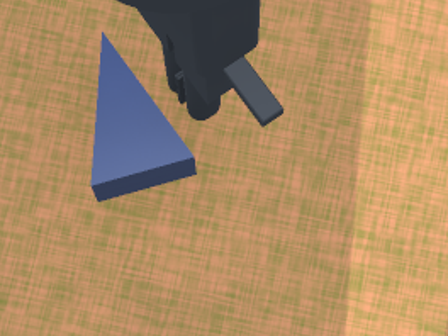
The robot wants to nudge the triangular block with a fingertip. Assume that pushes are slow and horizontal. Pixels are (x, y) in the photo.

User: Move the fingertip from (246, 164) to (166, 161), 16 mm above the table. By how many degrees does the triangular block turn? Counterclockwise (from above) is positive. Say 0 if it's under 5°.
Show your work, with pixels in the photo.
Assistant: In the photo, it goes mostly left.
The center of mass is at (131, 133).
The push's line passes below the center of mass.
Pushing left, below the center of mass, turns it clockwise.
Answer: -26
